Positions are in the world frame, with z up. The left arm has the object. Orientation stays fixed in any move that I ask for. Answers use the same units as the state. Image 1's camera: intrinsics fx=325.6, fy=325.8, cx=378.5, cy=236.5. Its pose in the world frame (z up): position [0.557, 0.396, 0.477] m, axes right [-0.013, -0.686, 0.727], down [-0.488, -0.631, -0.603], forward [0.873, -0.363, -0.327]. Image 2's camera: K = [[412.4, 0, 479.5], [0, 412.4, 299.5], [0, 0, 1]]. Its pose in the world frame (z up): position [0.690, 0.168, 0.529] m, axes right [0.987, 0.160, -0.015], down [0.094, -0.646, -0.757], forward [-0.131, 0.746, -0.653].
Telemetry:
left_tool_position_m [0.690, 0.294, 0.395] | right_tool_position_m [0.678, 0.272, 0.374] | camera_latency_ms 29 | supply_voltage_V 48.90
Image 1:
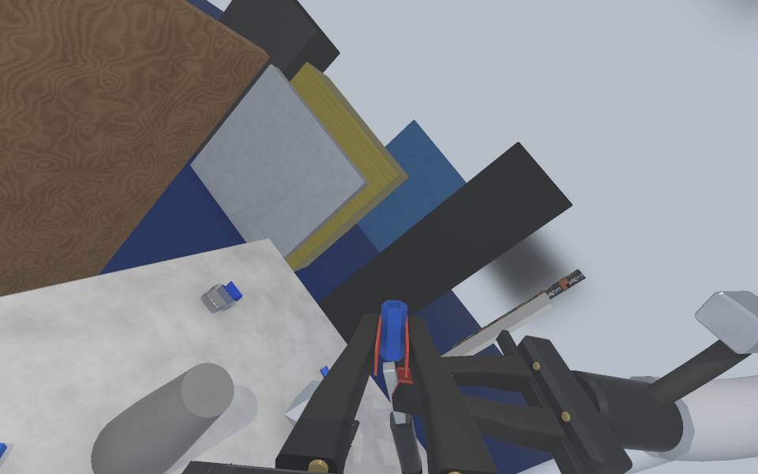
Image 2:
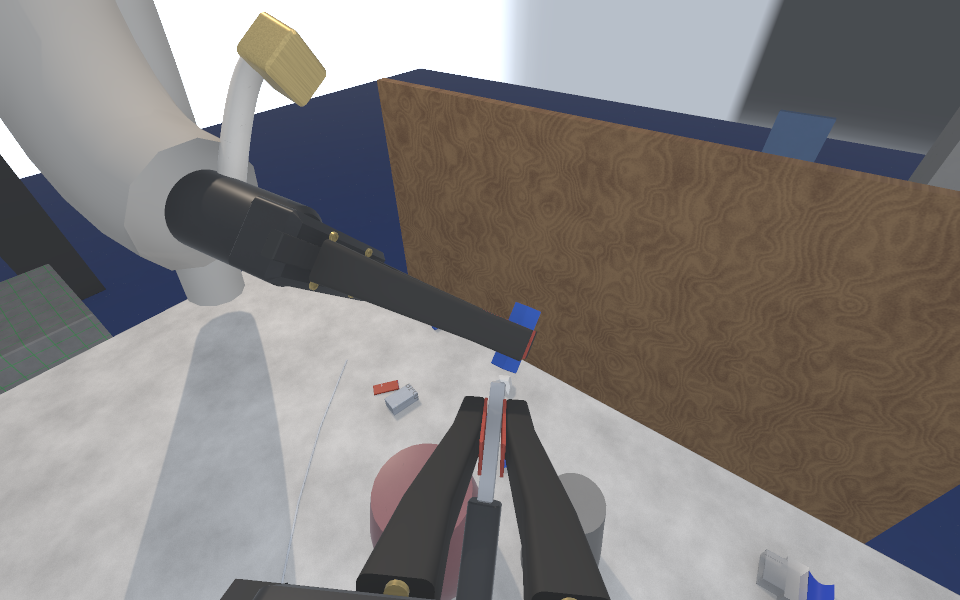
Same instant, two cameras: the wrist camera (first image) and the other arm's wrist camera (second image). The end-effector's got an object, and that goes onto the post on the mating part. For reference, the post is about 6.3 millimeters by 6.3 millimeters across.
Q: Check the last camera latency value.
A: 29 ms
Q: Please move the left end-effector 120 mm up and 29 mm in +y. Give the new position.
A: [0.690, 0.323, 0.515]
